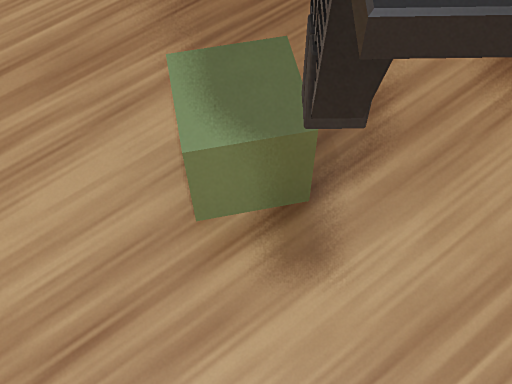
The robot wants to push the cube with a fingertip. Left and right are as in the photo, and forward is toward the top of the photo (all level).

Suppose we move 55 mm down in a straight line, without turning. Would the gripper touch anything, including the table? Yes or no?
No
